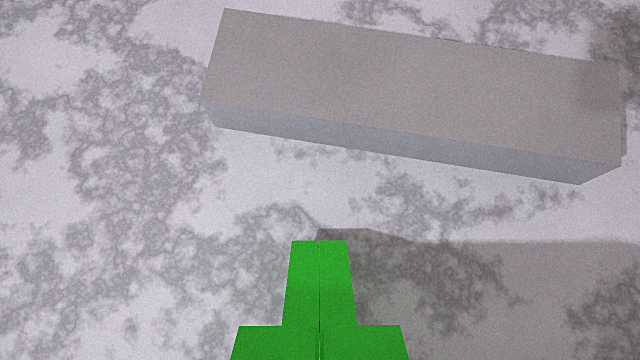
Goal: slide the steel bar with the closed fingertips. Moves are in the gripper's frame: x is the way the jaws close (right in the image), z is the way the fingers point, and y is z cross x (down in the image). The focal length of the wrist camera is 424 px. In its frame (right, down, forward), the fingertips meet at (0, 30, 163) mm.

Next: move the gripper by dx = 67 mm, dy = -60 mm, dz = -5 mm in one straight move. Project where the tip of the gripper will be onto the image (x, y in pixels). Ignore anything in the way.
(525, 102)

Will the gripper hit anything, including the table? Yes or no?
No

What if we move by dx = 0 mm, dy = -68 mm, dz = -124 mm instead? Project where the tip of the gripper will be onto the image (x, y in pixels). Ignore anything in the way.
(319, 331)

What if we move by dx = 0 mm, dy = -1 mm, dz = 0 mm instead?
(319, 256)

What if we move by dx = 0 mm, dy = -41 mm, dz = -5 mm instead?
(317, 161)

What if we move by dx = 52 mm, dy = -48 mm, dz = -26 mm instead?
(498, 158)

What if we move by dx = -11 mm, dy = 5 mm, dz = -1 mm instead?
(289, 272)

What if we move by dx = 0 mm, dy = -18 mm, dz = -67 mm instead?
(319, 340)
